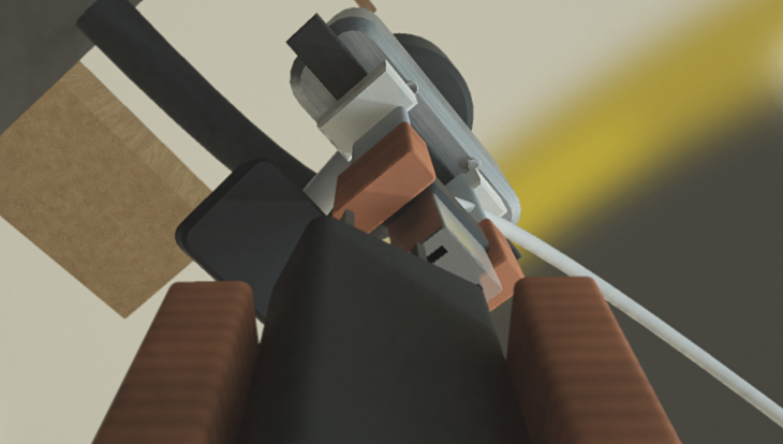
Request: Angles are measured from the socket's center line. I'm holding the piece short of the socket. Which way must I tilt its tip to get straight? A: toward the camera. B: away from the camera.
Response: A
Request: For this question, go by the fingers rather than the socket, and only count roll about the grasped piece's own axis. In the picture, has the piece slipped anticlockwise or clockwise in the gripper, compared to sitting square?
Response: clockwise
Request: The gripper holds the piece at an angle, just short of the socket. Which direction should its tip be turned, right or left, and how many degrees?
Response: Left, 3.1 degrees
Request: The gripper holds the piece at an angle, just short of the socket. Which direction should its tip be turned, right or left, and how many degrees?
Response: Left, 3.1 degrees
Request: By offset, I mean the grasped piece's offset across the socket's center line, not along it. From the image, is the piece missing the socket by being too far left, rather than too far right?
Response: Yes
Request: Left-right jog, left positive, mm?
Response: -11.2 mm
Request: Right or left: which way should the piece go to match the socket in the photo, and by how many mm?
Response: Right, 11.2 mm
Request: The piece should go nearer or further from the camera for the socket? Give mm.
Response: Further, 25.8 mm.
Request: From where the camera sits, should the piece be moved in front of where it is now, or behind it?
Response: behind
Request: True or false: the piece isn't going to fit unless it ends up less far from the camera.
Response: False
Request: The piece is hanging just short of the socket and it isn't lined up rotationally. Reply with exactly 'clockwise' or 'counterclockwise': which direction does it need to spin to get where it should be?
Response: clockwise
